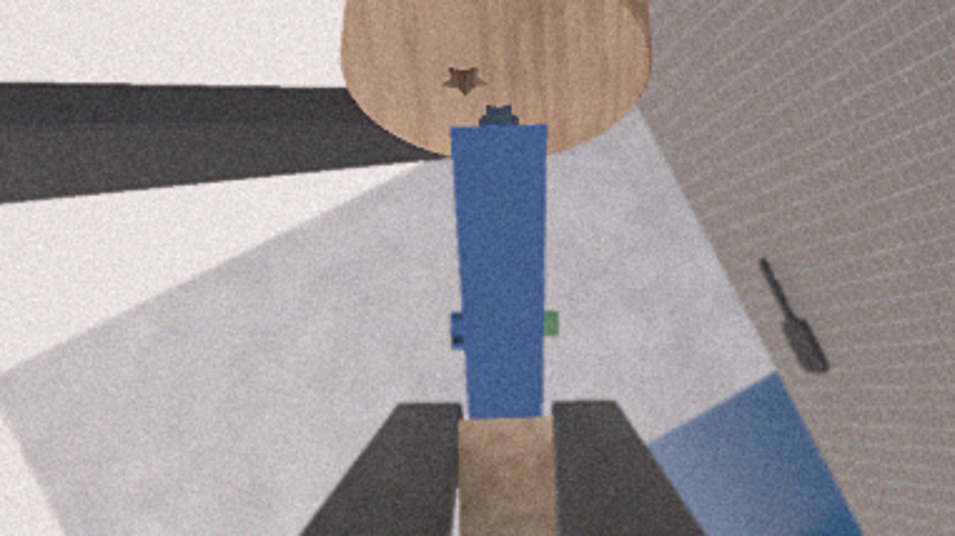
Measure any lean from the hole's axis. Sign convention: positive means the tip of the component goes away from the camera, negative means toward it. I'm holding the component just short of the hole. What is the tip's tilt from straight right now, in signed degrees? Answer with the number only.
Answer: -4

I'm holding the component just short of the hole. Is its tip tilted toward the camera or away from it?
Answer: Toward the camera.

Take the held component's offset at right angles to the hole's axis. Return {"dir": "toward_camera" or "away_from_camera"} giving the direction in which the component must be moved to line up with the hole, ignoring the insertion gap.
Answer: {"dir": "away_from_camera"}

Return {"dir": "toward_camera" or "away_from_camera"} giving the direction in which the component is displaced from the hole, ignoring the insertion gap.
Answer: {"dir": "toward_camera"}

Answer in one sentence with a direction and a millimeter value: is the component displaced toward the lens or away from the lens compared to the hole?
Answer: It is displaced 2 mm toward the lens.

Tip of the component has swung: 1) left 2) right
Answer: 1

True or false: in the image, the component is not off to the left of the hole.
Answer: True

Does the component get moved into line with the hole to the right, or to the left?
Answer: left
